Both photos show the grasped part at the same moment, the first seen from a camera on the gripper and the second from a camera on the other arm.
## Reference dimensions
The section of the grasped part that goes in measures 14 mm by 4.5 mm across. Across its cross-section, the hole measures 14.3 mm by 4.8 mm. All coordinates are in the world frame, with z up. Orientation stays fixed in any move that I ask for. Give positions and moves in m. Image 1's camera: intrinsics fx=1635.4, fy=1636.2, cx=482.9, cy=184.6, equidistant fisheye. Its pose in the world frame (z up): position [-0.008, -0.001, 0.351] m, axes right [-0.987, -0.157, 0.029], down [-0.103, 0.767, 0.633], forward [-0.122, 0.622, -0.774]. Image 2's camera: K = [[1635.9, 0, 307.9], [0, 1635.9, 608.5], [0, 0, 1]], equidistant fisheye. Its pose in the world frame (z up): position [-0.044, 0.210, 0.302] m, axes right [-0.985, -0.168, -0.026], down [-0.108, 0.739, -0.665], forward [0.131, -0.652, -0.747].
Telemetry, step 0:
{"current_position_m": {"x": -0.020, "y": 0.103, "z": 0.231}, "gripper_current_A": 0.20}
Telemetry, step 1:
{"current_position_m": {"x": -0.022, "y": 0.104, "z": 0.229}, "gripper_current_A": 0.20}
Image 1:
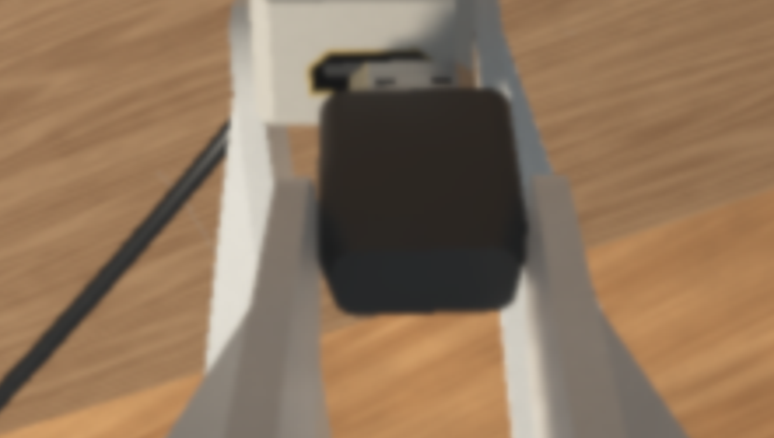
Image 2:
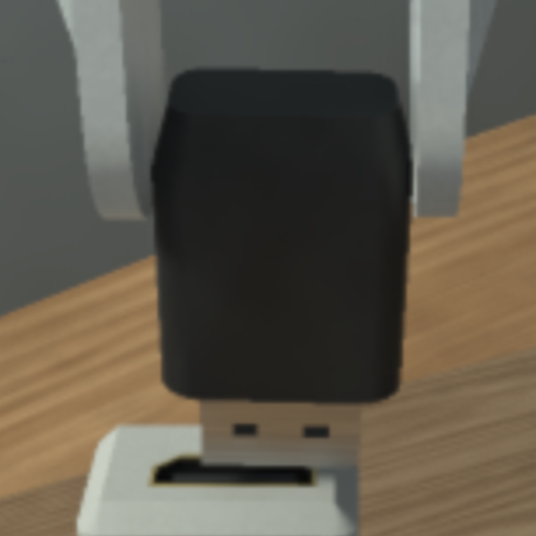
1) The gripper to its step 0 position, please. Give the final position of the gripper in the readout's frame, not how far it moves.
{"x": -0.020, "y": 0.103, "z": 0.231}
